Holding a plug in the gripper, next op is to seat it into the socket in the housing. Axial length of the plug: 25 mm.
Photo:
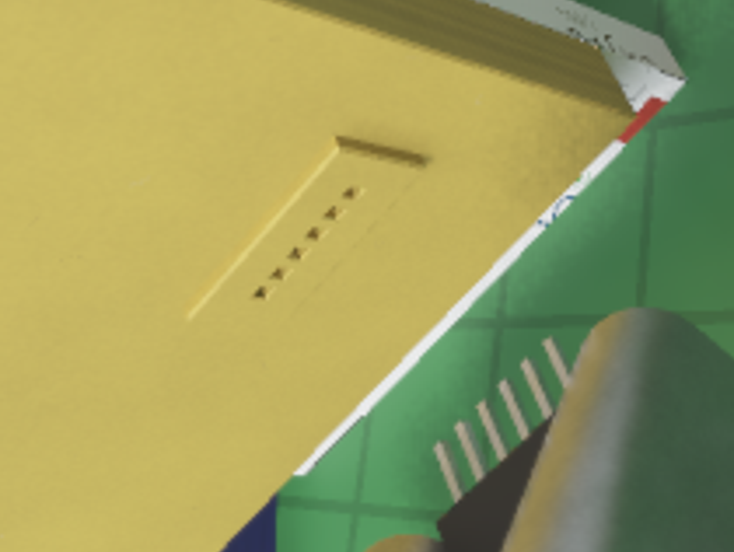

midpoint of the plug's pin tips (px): [494, 392]
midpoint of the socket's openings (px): [307, 244]
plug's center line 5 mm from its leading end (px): [512, 434]
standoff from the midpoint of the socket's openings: 28 mm
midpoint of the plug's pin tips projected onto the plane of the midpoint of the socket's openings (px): [415, 192]

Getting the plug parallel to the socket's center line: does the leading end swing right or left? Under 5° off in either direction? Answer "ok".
ok

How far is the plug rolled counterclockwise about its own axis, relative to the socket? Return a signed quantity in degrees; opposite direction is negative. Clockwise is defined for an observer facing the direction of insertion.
-1

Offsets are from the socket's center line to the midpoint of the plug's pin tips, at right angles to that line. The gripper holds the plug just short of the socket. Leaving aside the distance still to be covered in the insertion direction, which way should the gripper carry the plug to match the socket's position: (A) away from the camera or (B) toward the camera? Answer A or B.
A
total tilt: 3°
